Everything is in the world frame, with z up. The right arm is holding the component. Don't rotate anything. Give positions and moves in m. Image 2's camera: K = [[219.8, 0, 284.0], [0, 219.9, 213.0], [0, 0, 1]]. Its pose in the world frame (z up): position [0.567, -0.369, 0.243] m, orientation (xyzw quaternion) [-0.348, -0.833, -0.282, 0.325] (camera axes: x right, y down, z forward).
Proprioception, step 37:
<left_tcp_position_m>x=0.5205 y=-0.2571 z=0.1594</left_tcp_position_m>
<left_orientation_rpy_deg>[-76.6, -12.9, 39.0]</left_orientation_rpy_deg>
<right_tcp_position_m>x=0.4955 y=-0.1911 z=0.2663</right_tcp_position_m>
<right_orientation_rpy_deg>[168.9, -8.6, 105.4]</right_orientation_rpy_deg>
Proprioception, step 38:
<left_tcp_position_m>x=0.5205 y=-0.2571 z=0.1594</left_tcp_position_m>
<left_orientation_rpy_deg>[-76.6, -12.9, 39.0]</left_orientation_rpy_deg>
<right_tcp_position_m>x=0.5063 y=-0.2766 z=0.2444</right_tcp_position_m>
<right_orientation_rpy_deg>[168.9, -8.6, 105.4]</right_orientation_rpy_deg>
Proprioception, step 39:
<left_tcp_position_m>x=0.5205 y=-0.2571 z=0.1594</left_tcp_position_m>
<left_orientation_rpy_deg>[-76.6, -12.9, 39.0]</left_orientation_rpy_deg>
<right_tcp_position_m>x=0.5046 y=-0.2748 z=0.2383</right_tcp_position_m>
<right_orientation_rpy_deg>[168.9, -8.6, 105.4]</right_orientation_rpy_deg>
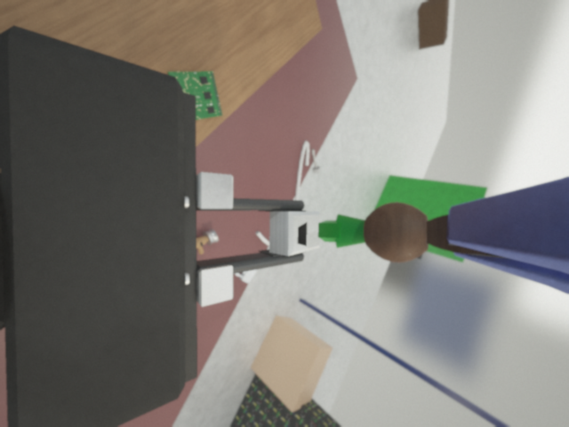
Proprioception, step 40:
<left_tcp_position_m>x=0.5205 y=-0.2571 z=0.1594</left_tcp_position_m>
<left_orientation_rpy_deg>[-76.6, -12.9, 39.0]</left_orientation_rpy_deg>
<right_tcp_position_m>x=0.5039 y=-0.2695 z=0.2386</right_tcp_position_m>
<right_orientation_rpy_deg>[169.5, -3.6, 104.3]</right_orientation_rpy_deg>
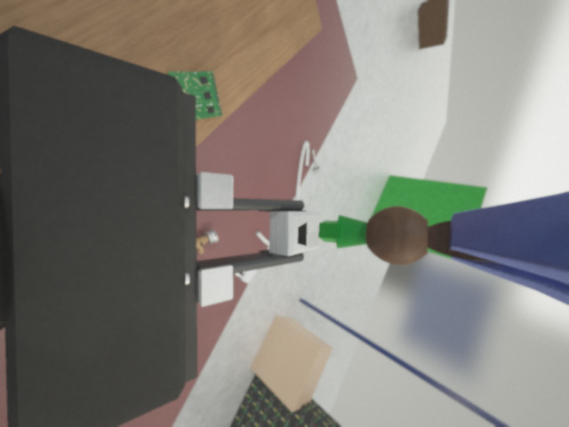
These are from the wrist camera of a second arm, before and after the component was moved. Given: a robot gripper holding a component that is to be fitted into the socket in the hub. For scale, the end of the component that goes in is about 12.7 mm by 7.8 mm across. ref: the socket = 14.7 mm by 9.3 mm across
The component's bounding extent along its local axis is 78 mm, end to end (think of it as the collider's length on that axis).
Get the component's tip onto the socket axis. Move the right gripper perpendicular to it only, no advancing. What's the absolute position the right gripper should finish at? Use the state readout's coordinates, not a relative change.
x=0.5083 y=-0.2702 z=0.2393
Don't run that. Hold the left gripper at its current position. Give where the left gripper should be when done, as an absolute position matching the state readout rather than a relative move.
x=0.5205 y=-0.2571 z=0.1594
